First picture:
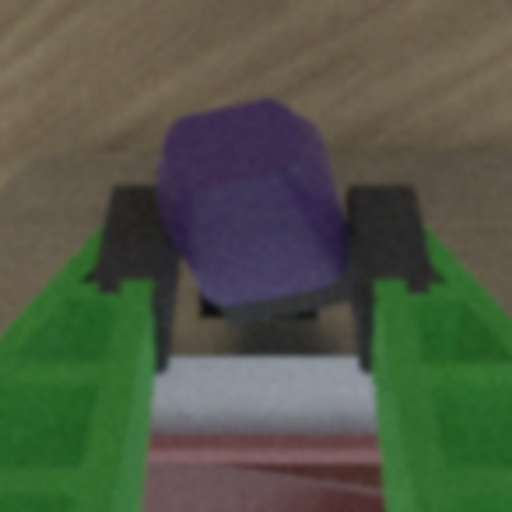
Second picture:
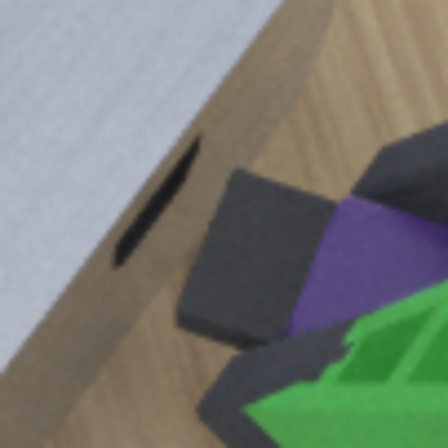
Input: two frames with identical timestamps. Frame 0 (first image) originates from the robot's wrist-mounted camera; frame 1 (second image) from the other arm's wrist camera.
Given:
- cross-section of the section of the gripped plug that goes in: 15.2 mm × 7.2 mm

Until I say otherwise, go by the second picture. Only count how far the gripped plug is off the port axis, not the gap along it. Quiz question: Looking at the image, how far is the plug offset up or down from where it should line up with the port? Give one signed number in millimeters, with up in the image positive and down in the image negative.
-1.6 mm
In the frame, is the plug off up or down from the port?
down
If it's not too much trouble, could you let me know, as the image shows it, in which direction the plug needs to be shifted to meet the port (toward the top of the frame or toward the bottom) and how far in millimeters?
Toward the top of the frame, 1.6 mm
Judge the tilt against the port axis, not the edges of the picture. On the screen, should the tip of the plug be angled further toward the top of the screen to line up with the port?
Yes
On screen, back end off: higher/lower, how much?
Higher, 11°
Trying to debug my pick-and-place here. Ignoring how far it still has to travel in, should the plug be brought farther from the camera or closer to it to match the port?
Farther
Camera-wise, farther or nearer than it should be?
Nearer
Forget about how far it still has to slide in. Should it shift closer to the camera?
No
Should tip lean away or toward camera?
away
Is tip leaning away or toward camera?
toward
